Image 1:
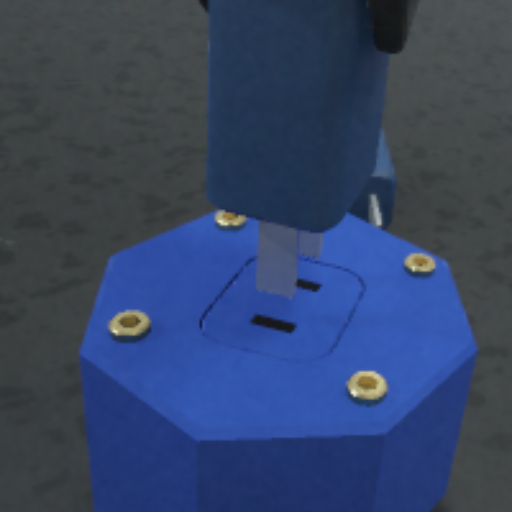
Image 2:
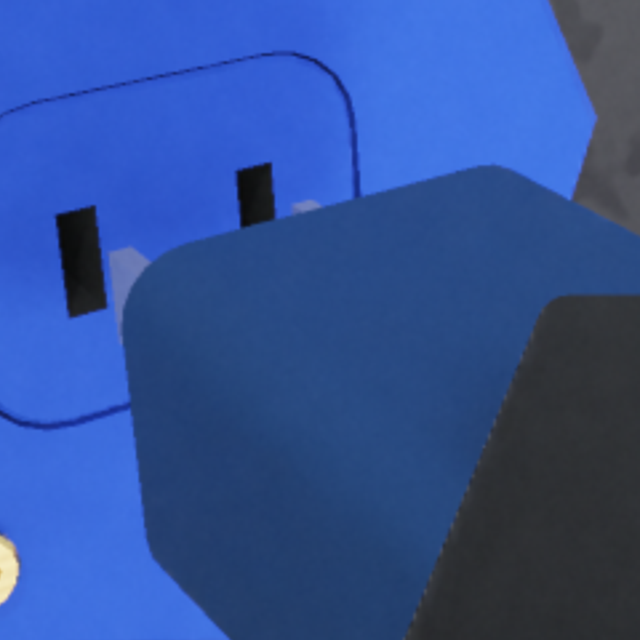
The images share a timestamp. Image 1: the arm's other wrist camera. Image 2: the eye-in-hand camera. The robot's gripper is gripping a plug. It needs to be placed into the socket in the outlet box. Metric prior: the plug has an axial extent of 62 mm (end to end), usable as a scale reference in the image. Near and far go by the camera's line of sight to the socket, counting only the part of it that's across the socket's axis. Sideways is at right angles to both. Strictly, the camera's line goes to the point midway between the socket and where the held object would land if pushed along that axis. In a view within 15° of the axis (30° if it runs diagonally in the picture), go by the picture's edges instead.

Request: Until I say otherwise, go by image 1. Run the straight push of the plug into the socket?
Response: Yes. It's lined up and straight, so push it straight in.

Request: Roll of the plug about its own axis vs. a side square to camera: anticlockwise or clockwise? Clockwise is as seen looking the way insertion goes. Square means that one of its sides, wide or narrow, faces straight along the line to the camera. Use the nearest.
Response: clockwise
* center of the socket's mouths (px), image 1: (287,302)
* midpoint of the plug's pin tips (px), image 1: (289,272)
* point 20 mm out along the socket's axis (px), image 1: (294,204)
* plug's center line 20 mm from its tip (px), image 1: (297,169)
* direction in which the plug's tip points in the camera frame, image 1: [-0.16, 0.87, 0.47]
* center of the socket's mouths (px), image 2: (172,238)
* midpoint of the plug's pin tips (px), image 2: (215,267)
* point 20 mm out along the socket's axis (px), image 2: (312,341)
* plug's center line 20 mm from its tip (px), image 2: (366,379)
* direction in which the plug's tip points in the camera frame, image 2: [-0.62, -0.28, 0.73]
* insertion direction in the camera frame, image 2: [-0.62, -0.28, 0.73]
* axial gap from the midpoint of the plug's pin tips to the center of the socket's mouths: 6 mm
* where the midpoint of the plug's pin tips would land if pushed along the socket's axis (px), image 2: (174,237)
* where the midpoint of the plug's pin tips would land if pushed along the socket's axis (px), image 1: (287,302)
